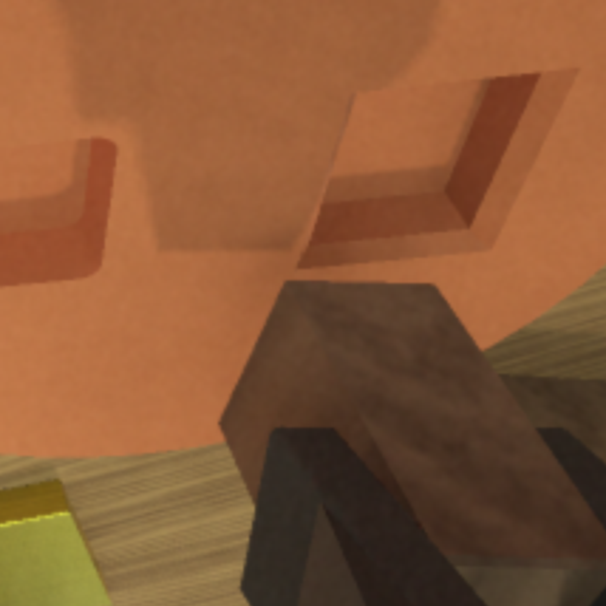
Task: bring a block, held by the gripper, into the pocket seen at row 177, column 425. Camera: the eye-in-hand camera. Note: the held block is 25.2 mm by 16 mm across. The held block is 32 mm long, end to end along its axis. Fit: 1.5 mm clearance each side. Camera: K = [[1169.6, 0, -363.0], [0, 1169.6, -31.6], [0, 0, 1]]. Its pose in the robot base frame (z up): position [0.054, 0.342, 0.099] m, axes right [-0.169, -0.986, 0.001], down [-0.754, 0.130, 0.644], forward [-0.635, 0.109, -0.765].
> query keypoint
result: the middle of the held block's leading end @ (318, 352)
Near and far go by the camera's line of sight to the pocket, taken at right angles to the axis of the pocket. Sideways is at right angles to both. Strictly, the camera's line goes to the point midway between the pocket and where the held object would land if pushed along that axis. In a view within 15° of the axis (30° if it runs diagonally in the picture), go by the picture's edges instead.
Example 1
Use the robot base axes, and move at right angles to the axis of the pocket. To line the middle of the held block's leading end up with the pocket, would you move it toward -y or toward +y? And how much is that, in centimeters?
1.53 cm -y

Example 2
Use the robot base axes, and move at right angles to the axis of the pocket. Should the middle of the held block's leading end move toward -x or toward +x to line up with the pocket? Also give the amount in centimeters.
1.22 cm +x

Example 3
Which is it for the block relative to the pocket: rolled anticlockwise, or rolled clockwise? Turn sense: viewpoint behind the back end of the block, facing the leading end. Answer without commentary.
Clockwise

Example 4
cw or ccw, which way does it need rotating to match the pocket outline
ccw

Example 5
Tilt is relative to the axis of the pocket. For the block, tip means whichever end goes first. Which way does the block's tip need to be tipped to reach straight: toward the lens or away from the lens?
Toward the lens, by 6°.

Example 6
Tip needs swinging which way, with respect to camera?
Toward the camera.

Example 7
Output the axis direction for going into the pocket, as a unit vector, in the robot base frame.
[0.00, 0.00, -1.00]

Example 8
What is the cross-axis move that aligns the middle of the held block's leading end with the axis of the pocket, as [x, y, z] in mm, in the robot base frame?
[12.2, -15.3, 0.0]

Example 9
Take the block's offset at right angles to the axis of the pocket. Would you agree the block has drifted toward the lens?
No

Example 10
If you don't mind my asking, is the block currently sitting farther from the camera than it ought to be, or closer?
farther

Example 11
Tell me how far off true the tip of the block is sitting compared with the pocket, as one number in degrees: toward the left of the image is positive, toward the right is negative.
3°

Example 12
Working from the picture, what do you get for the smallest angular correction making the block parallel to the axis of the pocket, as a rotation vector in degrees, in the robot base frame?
[0, -6, 0]

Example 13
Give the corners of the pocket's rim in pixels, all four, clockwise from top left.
(366, 103), (554, 82), (478, 242), (315, 258)

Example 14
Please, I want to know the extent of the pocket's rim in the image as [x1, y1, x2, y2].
[315, 82, 554, 258]

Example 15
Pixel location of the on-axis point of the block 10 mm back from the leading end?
(361, 430)

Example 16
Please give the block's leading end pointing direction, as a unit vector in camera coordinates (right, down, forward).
[0.02, -0.56, 0.83]

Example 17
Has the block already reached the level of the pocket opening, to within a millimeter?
No

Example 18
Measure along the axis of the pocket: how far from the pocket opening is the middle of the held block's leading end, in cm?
1.36 cm

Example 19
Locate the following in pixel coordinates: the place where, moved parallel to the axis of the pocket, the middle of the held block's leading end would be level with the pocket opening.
(269, 254)
